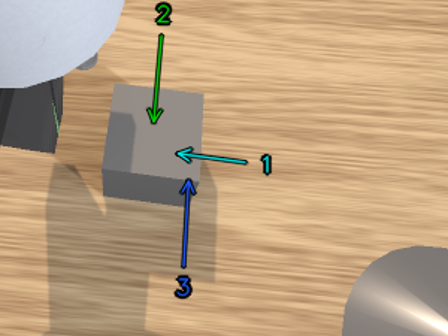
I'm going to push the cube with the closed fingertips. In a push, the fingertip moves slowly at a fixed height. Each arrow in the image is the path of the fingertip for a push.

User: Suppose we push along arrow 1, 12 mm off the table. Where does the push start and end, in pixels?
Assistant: From (245, 162) to (178, 153)

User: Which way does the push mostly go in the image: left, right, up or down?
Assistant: left

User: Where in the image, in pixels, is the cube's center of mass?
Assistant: (151, 146)

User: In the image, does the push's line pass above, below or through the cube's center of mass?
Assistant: Through it

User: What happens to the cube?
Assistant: It slides along with almost no turn.
